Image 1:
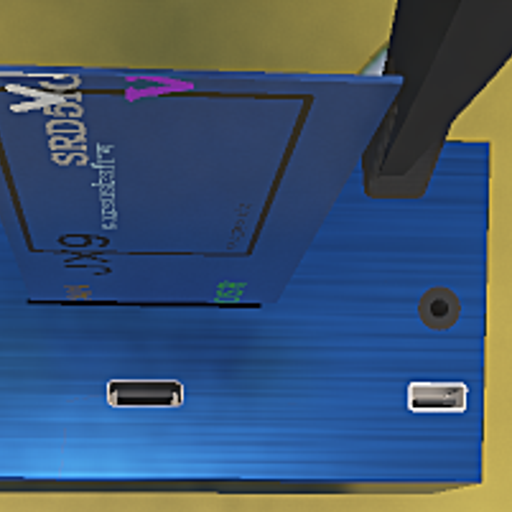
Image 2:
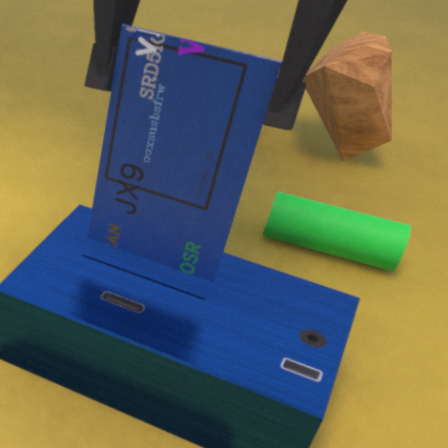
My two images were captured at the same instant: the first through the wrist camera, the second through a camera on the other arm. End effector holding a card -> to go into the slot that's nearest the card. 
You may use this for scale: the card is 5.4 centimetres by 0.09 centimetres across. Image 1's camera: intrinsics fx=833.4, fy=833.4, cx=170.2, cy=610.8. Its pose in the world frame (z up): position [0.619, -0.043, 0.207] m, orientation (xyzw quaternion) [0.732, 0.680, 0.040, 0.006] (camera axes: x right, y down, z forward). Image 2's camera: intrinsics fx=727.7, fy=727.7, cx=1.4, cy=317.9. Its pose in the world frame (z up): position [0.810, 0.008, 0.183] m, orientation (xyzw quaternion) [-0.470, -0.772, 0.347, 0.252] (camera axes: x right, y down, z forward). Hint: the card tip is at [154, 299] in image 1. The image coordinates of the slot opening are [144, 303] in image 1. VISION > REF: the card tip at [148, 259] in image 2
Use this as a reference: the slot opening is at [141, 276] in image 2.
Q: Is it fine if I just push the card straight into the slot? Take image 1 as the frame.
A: No. Shift the card 2 mm left and 2 mm to the far side. Then guide it straight in.
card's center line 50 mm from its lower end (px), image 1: [163, 203]
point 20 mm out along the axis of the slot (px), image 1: [146, 274]
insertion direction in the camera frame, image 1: [-0.05, -0.06, 1.00]
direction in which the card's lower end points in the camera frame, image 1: [-0.05, -0.06, 1.00]
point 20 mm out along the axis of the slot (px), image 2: [150, 235]
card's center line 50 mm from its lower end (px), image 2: [175, 144]
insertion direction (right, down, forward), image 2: [-0.06, 0.77, 0.63]
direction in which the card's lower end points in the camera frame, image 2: [-0.06, 0.77, 0.63]
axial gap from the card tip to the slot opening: 11 mm
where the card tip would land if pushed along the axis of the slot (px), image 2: [143, 280]
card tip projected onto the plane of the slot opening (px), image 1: [153, 314]
